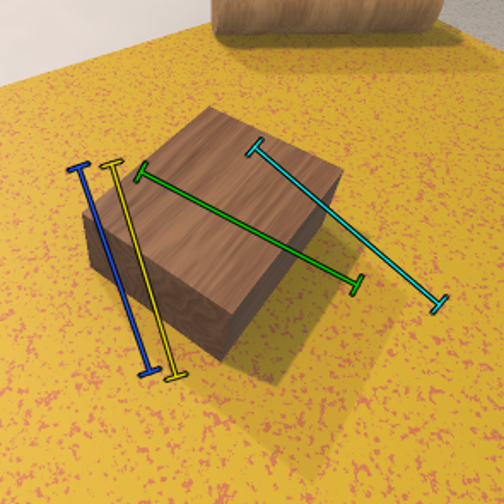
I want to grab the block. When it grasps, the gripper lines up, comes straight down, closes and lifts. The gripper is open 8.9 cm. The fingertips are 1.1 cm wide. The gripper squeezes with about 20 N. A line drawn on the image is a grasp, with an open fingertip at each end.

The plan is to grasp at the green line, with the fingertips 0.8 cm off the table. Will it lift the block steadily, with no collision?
Yes.
